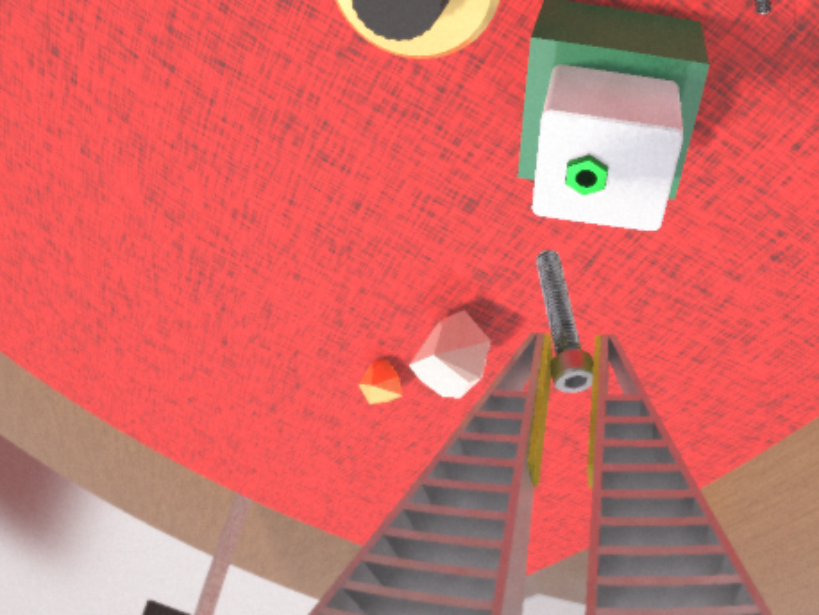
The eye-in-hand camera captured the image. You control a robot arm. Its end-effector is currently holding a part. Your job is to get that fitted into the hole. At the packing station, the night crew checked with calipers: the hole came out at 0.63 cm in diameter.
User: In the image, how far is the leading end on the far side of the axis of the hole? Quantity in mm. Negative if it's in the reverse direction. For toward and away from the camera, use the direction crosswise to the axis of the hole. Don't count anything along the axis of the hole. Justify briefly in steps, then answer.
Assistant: Leading end at [547, 257], hole at [586, 178]
Gap along the axis ≈ 31.1 mm
Pushed straight in, it lands at [559, 181]
Its miss has a component of 6.1 px to the far side
Scale that way ≈ 2.82 px/mm
Offset = 6.1 / 2.82 = 2.2 mm
Final answer: 2.2
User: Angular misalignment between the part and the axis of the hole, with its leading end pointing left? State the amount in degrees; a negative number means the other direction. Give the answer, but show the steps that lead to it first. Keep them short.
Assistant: Leading end at [547, 257]
30 mm back along its center line: [569, 355]
If it were straight, that would be at [533, 353]
The difference has a component of 35.8 px right
At about 4.68 px/mm, that's 35.8 / 4.68 = 7.6 mm
Its back end leans asin(7.6 / 30) = 15° that way, so its leading end points left
Final answer: 15
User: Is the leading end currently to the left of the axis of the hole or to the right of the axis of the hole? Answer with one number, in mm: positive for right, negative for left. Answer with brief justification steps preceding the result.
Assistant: Leading end at [547, 257], hole at [586, 178]
Gap along the axis ≈ 31.1 mm
Pushed straight in, it lands at [559, 181]
Its miss has a component of 26.1 px left
Scale that way ≈ 3.56 px/mm
Offset = 26.1 / 3.56 = 7.3 mm
Final answer: -7.3
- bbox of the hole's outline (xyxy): [575, 169, 597, 187]
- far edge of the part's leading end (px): [546, 265]
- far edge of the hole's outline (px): [584, 187]
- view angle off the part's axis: 47°
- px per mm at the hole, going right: 3.6
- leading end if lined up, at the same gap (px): [578, 255]
